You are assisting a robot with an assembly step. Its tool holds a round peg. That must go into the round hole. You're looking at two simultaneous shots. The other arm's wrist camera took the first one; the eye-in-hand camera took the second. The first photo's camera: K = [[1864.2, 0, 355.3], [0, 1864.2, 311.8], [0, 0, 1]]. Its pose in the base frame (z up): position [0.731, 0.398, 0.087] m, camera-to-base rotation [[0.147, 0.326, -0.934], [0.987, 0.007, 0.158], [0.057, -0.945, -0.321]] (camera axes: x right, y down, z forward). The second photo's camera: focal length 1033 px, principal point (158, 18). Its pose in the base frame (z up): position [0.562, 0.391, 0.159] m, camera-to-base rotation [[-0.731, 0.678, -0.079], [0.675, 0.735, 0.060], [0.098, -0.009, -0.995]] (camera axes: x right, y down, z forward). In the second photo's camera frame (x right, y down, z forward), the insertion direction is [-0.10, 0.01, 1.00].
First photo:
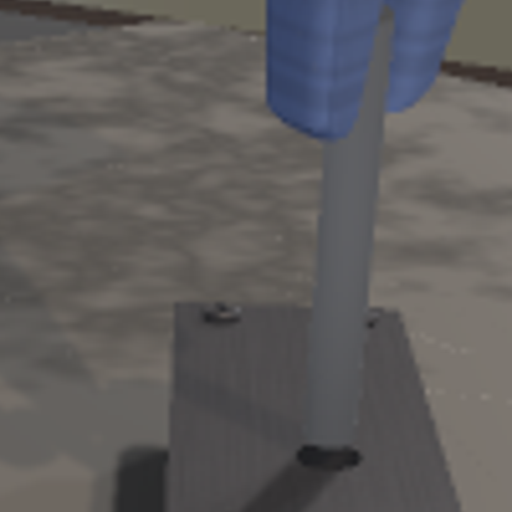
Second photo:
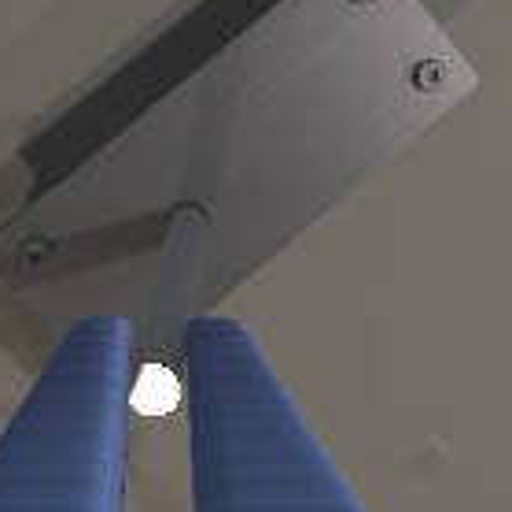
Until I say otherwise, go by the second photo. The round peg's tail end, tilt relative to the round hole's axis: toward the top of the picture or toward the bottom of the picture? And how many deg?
9° down
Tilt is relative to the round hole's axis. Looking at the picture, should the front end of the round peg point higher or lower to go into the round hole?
lower
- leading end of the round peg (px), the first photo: (329, 432)
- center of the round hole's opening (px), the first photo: (328, 456)
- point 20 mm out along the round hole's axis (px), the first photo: (339, 259)
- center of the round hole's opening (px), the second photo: (186, 223)
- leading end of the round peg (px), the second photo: (189, 226)
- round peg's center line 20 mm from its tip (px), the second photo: (175, 285)
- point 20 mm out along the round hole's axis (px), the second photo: (206, 255)
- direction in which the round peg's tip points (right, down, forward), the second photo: [0.11, -0.15, 0.98]
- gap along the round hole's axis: 2 mm
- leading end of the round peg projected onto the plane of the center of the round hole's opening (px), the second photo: (186, 223)
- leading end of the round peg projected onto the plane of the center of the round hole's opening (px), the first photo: (328, 456)
